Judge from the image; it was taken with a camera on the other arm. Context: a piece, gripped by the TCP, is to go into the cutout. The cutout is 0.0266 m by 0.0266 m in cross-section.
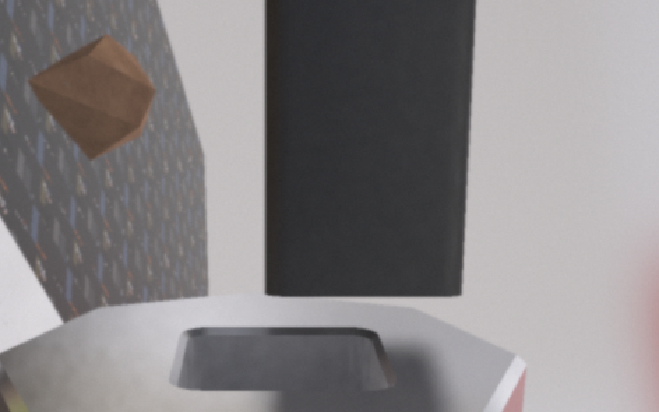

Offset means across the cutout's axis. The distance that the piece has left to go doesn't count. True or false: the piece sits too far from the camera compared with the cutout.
True

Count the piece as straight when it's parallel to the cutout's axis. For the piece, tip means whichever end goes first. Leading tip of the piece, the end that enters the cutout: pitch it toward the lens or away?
Away

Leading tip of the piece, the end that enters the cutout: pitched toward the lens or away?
Toward the lens

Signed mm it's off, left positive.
-10.3 mm
